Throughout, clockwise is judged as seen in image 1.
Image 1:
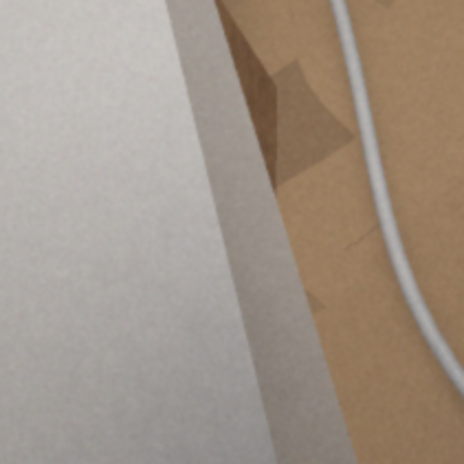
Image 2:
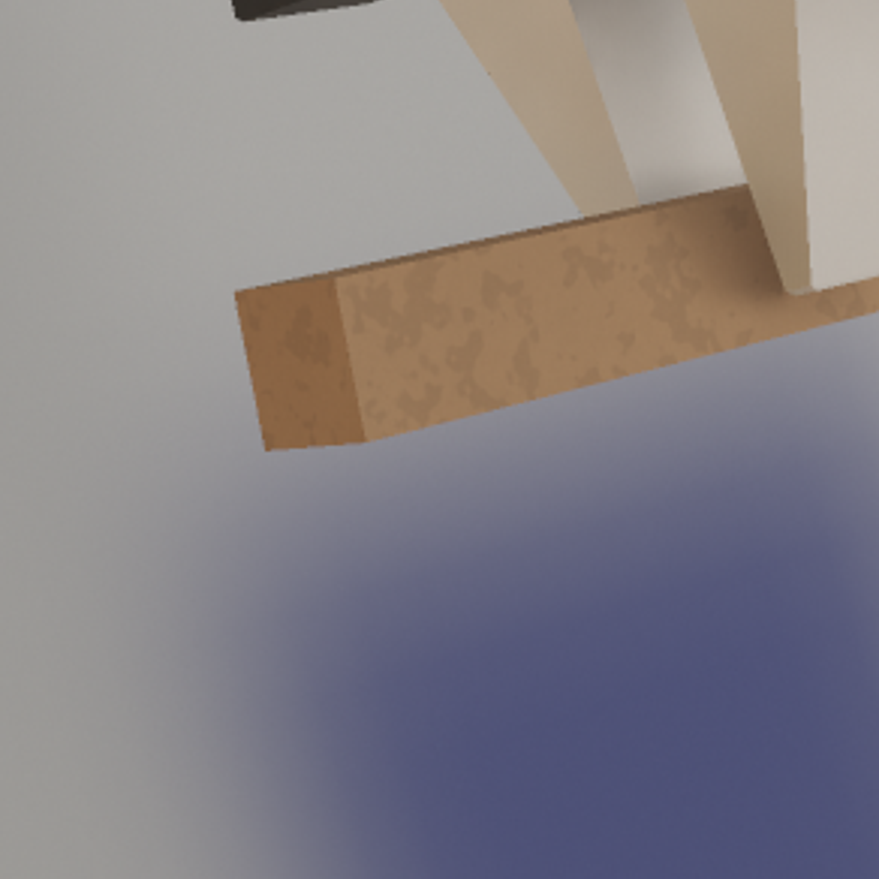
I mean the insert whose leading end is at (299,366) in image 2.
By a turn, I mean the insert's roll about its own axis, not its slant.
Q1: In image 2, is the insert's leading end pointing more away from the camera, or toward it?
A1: Toward

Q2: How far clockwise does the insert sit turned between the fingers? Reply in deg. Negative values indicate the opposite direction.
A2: -5
